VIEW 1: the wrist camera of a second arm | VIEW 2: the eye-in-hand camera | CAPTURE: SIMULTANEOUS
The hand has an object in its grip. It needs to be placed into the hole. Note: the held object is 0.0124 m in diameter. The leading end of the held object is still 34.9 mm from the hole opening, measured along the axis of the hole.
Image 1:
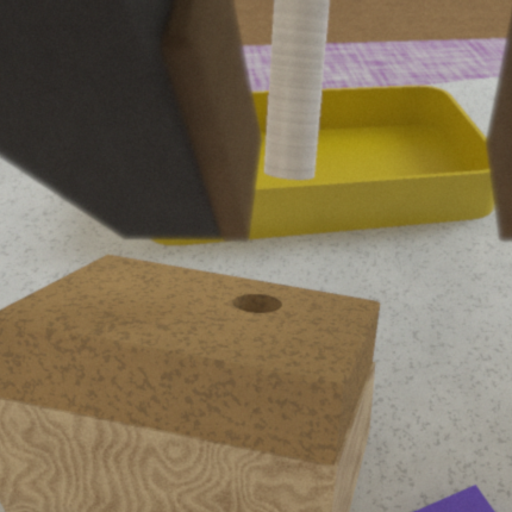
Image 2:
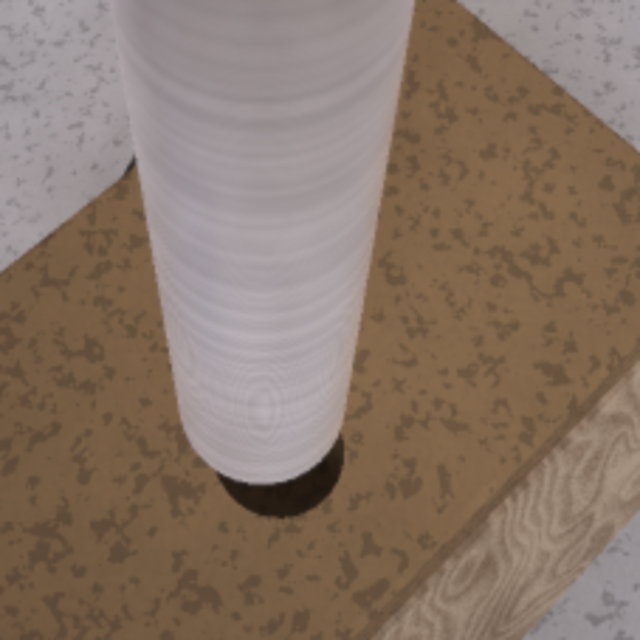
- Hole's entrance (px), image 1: (257, 303)
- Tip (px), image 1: (289, 173)
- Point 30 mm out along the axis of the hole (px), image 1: (264, 192)
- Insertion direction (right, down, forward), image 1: [-0.12, 0.93, 0.35]
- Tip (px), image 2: (262, 399)
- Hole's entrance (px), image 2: (278, 450)
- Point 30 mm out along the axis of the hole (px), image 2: (282, 345)
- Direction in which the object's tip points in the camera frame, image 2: [0.00, 0.54, 0.84]
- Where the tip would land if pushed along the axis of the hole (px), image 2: (262, 512)
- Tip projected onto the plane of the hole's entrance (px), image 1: (280, 302)
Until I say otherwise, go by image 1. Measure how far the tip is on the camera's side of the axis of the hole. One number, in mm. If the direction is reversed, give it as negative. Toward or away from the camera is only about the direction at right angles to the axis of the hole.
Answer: -2
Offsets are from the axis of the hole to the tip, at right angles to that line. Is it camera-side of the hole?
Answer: No.
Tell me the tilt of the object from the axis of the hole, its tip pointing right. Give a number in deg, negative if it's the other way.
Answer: 0
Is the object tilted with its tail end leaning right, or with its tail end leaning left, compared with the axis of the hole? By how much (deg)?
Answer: 0°
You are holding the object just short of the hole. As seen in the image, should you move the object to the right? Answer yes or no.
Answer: No
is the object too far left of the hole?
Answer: no
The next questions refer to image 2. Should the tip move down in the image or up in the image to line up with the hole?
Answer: Up
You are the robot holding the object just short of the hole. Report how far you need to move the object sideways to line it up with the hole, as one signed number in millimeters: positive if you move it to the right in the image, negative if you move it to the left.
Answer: +2 mm
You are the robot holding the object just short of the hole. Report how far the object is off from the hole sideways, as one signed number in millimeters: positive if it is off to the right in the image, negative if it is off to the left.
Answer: -2 mm
